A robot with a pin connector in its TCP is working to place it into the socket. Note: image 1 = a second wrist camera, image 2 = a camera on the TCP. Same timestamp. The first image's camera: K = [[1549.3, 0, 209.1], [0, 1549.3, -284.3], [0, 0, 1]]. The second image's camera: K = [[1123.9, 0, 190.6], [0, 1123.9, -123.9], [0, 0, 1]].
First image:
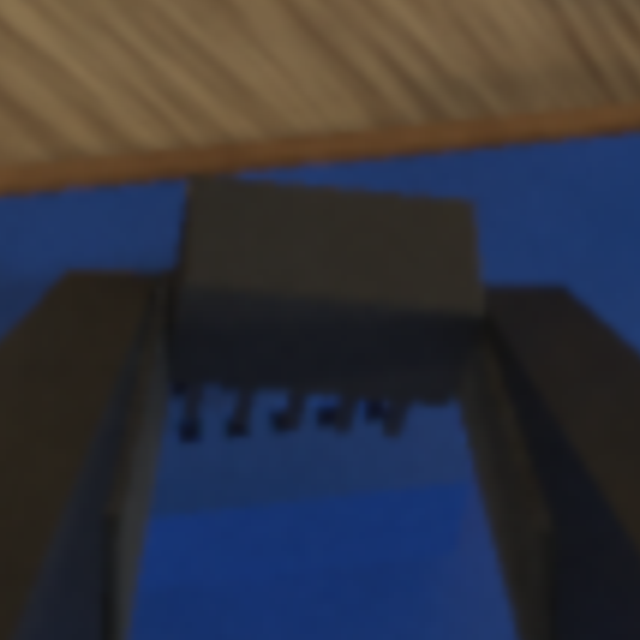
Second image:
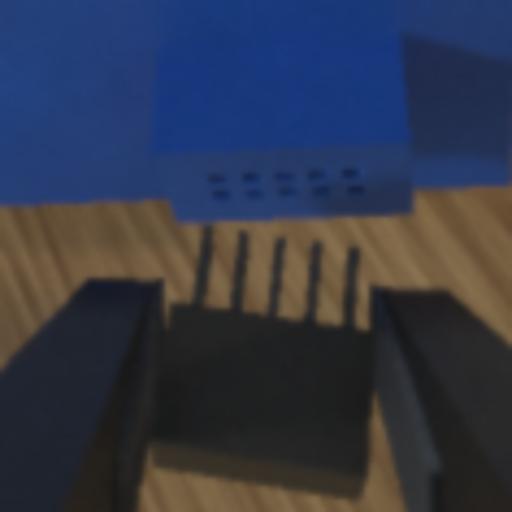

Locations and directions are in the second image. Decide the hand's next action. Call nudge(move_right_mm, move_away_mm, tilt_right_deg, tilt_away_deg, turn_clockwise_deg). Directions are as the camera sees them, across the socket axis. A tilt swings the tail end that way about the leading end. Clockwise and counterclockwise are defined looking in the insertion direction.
nudge(0.7, 4.1, 6, -1, -9)
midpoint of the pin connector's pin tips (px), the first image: x=291, y=397
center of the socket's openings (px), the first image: x=278, y=395
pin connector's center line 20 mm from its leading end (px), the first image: x=332, y=242
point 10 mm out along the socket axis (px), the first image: x=279, y=330
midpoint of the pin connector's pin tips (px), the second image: x=280, y=246
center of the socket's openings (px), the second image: x=286, y=185
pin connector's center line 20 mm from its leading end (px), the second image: x=256, y=469
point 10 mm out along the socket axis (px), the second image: x=287, y=278
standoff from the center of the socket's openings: 0.009 m
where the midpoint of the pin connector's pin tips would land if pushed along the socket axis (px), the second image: x=279, y=166
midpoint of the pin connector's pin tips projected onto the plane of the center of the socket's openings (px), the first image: x=289, y=450
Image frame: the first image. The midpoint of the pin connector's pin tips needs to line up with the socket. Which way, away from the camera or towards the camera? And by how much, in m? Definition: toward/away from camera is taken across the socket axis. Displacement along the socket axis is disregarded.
away, 0.004 m
